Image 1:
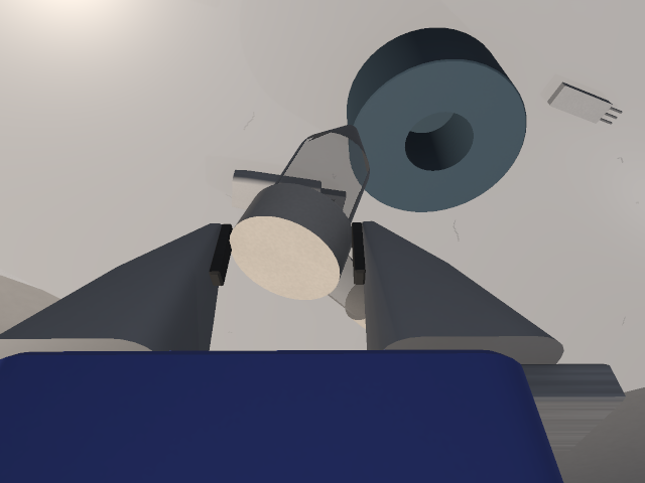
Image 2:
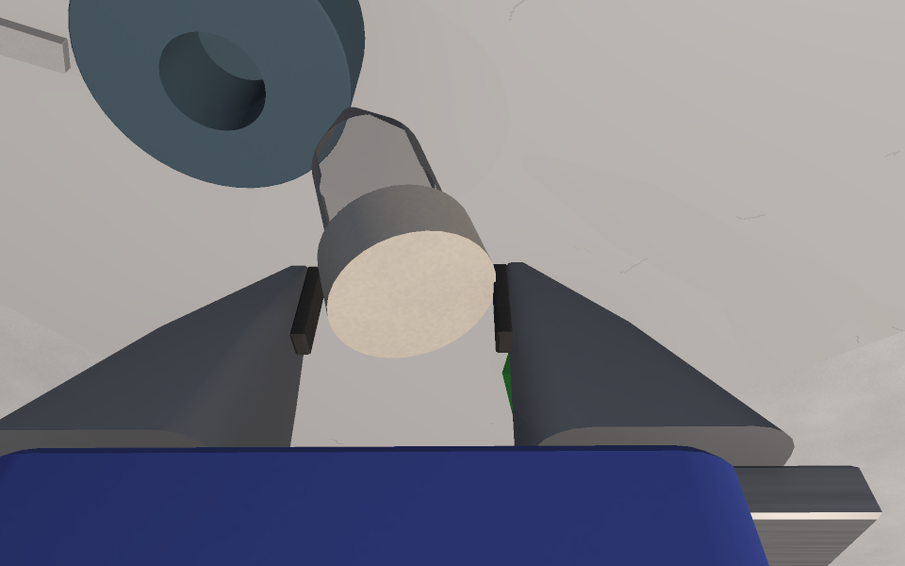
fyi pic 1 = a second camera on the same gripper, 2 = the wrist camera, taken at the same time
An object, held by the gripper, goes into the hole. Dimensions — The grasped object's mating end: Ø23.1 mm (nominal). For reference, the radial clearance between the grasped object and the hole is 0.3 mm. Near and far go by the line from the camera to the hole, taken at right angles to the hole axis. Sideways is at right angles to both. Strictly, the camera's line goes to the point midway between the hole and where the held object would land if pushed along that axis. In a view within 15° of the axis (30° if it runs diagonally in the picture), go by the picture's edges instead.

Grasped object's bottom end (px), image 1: (349, 132)
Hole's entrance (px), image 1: (438, 143)
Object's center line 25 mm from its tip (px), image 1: (328, 174)
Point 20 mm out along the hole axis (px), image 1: (450, 176)
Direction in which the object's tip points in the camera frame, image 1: [0.30, -0.67, 0.68]
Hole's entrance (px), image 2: (213, 84)
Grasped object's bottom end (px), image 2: (352, 118)
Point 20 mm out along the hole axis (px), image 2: (184, 128)
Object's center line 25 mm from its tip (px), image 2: (372, 177)
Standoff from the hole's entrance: 4.0 mm
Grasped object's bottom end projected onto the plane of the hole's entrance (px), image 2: (354, 110)
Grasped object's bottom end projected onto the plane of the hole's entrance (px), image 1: (349, 126)
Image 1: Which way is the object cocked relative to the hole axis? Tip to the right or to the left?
Right
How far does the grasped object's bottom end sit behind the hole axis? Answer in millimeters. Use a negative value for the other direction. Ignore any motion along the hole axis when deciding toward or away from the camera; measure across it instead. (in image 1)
-15.3
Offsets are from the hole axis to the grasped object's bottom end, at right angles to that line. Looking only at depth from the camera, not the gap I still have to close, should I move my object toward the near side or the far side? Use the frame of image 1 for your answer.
Toward the far side.
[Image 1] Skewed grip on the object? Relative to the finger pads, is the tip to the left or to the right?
Right
